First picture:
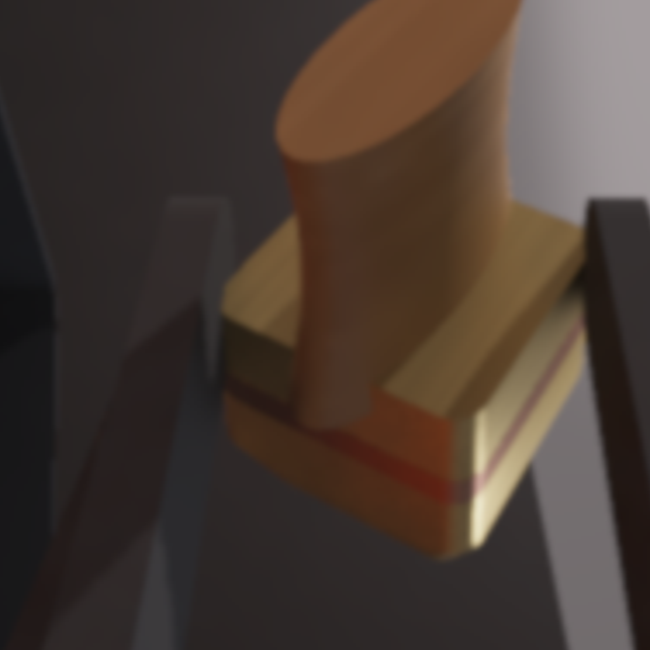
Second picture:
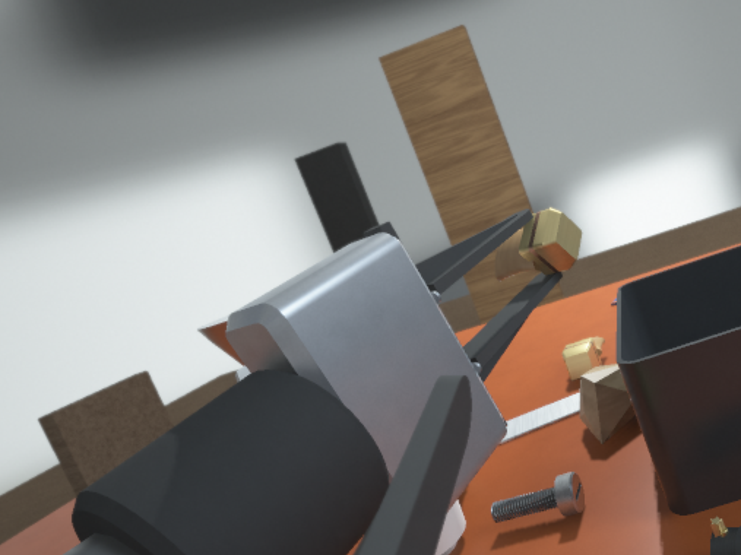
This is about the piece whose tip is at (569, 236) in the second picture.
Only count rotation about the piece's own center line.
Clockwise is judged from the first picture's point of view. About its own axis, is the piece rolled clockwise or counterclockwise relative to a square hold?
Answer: Clockwise
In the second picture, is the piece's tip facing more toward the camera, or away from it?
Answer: Toward
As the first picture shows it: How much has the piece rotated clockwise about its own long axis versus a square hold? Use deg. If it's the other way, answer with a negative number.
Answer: 30
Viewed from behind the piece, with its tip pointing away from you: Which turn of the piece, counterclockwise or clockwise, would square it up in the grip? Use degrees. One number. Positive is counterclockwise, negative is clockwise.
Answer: 30
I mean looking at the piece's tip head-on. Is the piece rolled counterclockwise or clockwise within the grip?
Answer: Counterclockwise
